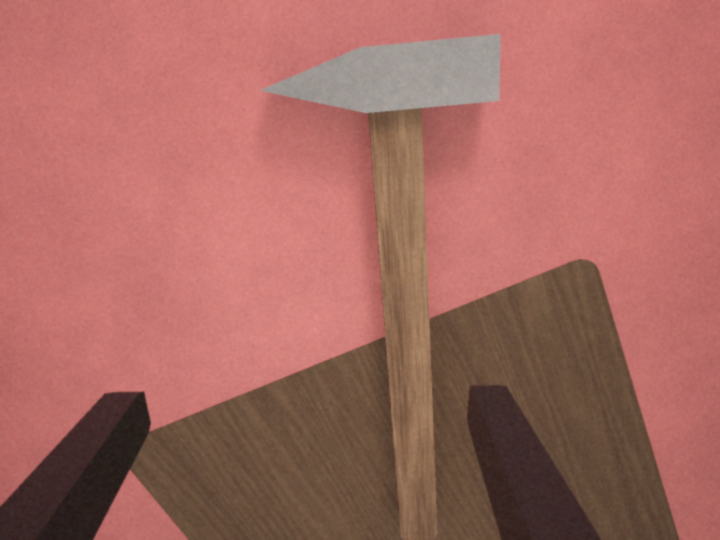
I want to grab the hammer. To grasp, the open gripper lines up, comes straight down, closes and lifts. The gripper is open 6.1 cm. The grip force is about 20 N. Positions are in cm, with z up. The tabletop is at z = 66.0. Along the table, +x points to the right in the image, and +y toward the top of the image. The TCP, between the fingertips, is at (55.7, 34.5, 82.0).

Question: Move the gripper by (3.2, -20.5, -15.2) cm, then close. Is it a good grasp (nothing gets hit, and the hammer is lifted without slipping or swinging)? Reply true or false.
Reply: false
